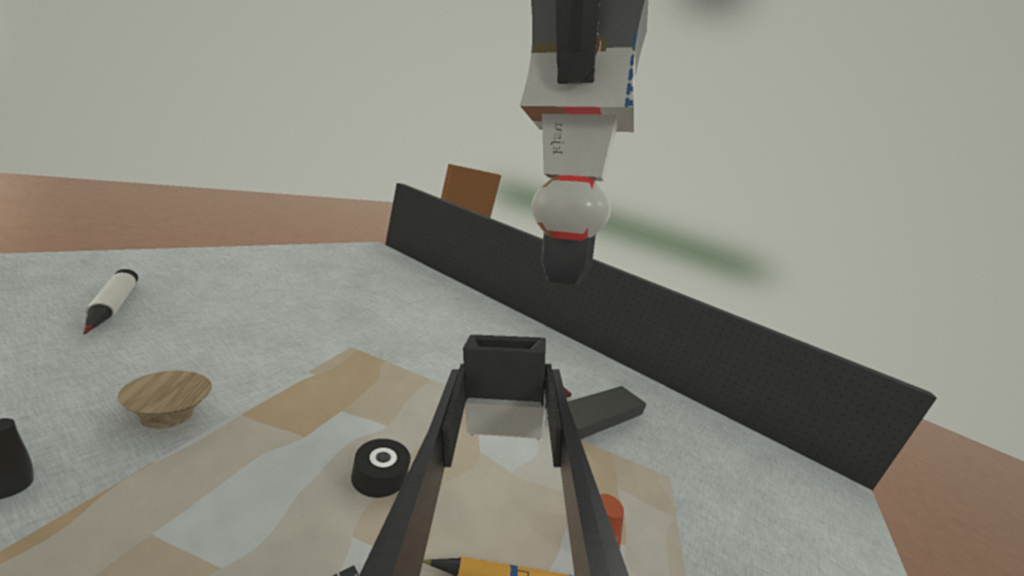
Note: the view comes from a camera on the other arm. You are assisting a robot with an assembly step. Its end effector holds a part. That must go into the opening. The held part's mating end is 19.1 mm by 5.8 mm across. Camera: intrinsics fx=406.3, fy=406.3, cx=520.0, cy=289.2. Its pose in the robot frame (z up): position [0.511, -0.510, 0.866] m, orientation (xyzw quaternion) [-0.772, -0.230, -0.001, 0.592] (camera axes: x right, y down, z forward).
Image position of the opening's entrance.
(505, 342)

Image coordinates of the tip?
(562, 282)

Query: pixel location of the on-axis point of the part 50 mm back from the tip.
(578, 139)

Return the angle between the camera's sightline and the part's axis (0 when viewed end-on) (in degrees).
83.6°

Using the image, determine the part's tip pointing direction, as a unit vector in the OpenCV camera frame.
[-0.09, 0.99, 0.14]

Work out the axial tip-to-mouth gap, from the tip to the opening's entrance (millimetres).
10 mm

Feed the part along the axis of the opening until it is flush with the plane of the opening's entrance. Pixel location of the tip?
(561, 308)

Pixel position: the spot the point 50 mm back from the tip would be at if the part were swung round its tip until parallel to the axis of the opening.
(567, 135)

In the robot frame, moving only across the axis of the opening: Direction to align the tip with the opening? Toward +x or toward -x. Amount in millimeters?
-x, 7 mm

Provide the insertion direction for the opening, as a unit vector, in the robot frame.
[0.26, 0.10, -0.96]

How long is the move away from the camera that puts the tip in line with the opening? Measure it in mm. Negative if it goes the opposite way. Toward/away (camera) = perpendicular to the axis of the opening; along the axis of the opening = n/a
-30

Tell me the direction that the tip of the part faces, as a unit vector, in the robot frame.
[0.23, -0.10, -0.97]

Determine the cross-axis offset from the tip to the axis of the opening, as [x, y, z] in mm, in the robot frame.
[-7.2, -33.8, -5.3]

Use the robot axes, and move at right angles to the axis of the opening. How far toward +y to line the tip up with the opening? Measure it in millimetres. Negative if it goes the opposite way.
-34

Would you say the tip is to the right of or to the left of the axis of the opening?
right

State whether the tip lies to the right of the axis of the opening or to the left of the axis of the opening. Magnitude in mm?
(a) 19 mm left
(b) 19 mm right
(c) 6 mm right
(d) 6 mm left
b

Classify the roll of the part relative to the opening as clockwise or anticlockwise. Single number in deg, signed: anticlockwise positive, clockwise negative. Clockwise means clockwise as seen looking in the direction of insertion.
-10.3

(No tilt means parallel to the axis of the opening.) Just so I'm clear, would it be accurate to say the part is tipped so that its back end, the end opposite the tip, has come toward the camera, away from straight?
No
